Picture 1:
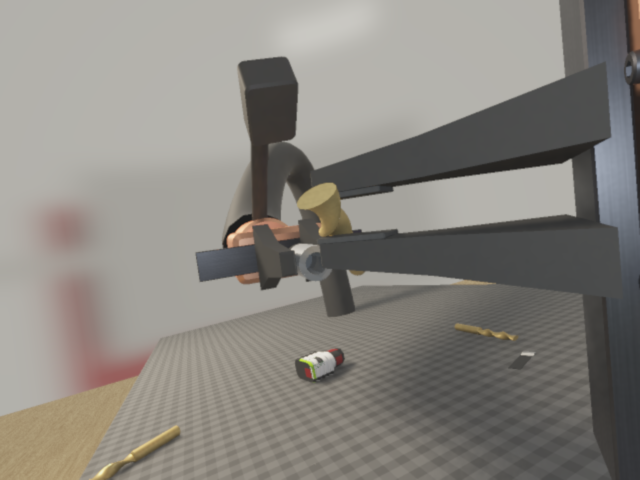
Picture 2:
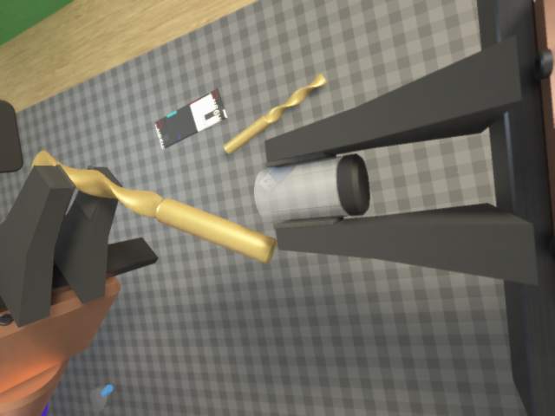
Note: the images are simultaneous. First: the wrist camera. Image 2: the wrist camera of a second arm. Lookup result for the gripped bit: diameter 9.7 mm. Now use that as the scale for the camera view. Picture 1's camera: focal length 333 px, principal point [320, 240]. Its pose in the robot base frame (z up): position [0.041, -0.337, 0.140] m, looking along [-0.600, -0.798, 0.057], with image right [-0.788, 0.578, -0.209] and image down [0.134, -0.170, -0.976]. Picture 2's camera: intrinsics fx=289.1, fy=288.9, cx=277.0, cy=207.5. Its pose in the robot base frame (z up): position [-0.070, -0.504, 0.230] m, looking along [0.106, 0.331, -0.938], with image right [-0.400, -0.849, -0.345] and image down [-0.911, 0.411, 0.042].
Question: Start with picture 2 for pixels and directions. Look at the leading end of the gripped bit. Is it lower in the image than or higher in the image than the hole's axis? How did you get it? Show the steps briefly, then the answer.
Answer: Leading end at [273, 252], hole at [268, 196]
Gap along the axis ≈ 3.8 mm
Pushed straight in, it lands at [282, 252]
Its miss has a component of 56.7 px toward the bottom of the picture
Scale that way ≈ 2.9 px/mm
Offset = 56.7 / 2.9 = 19.6 mm
Answer: lower
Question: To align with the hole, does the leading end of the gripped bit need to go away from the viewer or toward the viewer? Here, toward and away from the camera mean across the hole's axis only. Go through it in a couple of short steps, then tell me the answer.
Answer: Picture 2: leading end at [273, 252], hole at [268, 196]
Picture 1: leading end at [357, 266], hole at [316, 263]
Let g be the gap along the axis, d the offset away from picture 2's camera, and s the offset downward in picture 2
s ≈ 19.6 mm
In picture 2 it looks 1.0 mm out along the axis: 0.87 g - 0.49 d + 0.06 s = 1.0
In picture 1 it looks -3.8 mm across the axis (down is positive): 0.87 d - 0.5 s = -3.8
Solving: g = 3.7 mm, d = 6.9 mm
Answer: toward
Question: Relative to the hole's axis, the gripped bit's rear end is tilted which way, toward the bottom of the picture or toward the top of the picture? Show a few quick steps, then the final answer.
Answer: Leading end at [273, 252]
50 mm back along its center line: [149, 204]
If it were straight, that would be at [175, 254]
The difference has a component of 51.1 px toward the top of the picture
At about 2.44 px/mm, that's 51.1 / 2.44 = 20.9 mm
Its rear end leans asin(20.9 / 50) = 25° that way, so its leading end points toward the bottom of the picture
Answer: up
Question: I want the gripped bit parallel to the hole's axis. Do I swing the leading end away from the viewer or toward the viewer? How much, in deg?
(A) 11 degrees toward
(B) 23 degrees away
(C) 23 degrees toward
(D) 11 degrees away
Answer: C
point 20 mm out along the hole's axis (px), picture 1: [330, 267]
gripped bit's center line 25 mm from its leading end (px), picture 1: [352, 257]
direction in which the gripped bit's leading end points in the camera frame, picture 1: [0.20, 0.23, 0.95]
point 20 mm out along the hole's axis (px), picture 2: [222, 202]
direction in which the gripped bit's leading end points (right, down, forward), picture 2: [0.93, 0.35, -0.10]
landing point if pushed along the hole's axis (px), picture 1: [354, 265]
